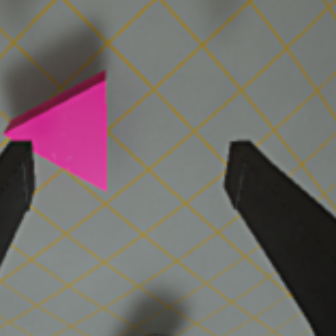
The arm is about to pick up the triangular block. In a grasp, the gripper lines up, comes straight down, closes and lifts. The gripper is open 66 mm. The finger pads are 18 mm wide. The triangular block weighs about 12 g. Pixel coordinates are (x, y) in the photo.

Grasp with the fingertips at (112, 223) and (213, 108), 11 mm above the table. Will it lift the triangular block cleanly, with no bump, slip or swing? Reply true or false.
false
